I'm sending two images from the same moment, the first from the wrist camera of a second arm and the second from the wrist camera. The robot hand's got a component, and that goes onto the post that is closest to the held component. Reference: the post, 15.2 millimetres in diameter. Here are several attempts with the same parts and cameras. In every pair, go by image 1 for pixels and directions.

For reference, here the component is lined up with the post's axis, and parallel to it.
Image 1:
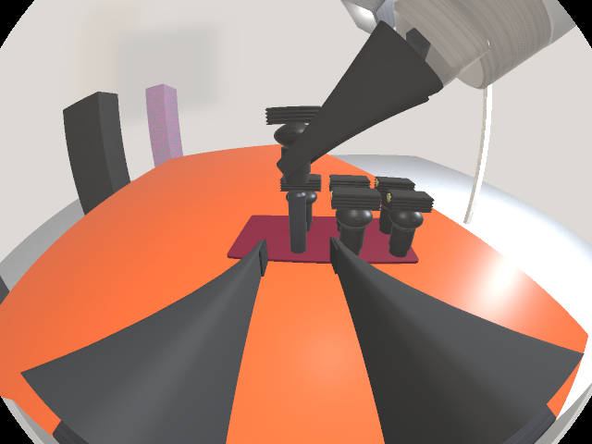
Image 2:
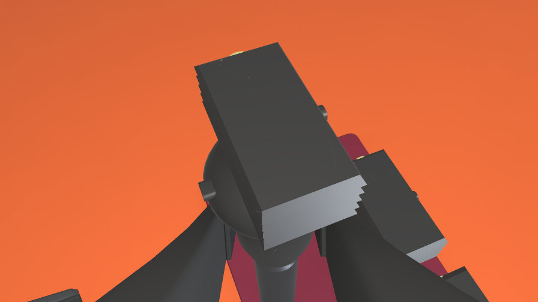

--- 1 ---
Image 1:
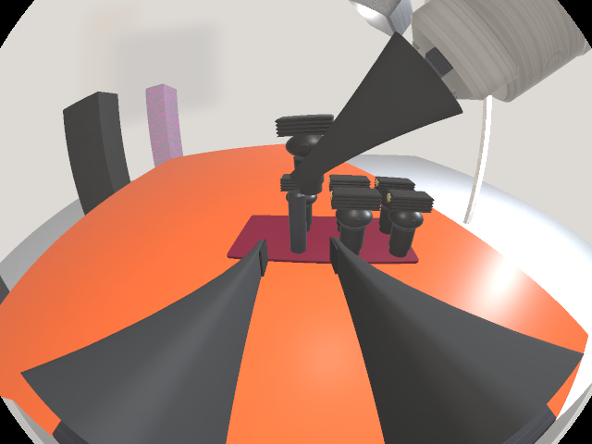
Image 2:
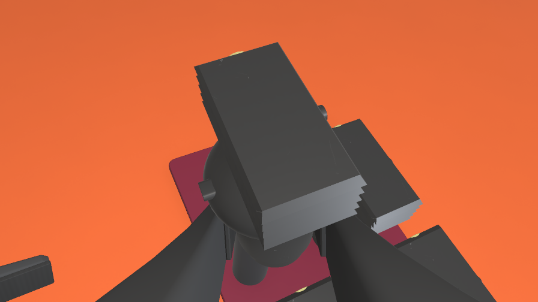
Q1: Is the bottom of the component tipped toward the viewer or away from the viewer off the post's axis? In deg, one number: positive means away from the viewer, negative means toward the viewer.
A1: +6

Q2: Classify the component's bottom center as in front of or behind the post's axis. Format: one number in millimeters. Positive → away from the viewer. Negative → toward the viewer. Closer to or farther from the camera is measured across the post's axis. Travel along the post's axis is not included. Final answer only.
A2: -1.0
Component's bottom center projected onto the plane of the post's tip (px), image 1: (310, 191)

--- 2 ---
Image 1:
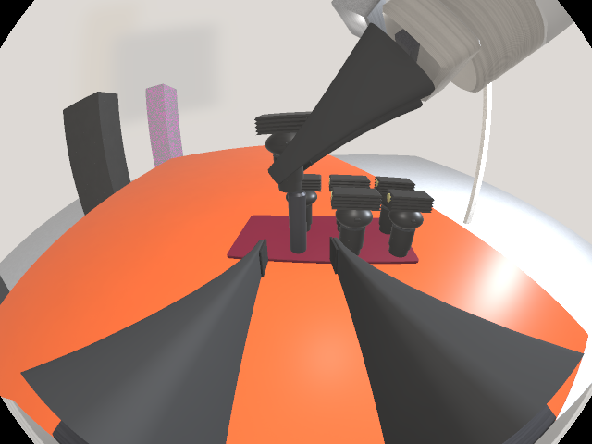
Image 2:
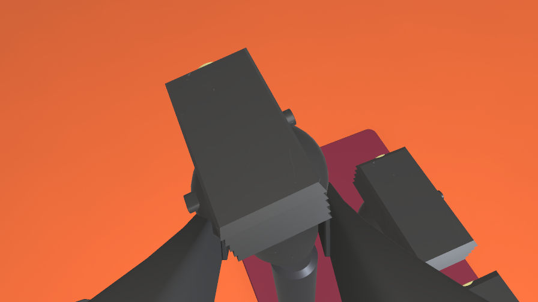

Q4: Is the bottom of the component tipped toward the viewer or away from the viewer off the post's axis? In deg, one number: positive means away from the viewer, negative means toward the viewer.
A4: +7
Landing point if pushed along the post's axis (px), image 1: (290, 191)

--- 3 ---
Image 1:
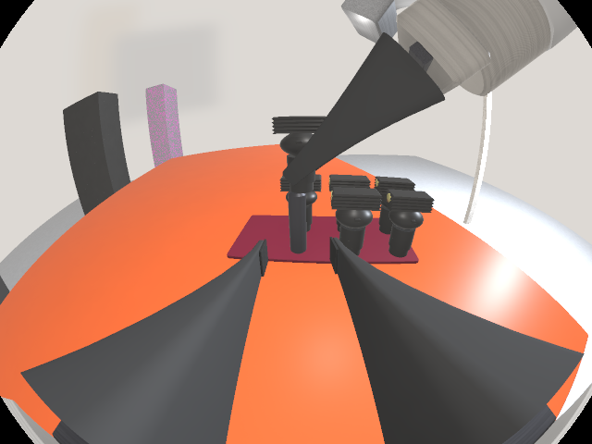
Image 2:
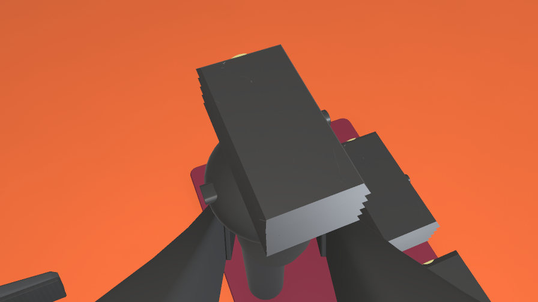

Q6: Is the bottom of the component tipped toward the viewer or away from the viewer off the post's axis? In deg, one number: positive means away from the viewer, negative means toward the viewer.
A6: 0

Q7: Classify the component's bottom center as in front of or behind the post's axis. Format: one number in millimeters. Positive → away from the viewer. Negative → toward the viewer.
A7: +2.0
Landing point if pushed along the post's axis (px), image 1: (301, 190)

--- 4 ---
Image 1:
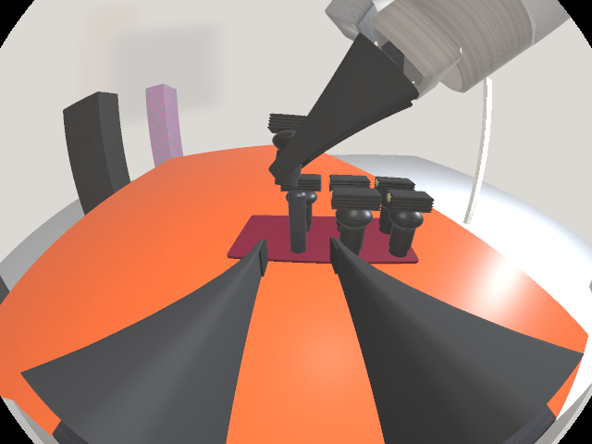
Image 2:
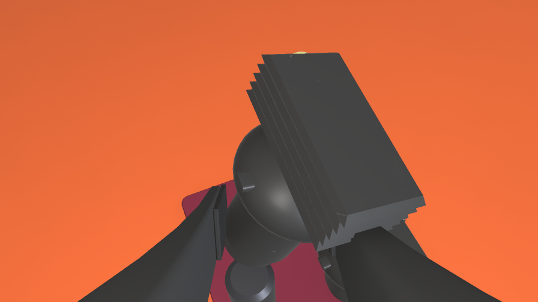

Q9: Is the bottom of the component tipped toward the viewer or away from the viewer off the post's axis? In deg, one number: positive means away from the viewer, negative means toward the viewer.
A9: -19

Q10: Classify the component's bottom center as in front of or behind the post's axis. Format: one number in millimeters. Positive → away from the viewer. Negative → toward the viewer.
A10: +6.4
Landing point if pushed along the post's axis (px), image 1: (285, 189)
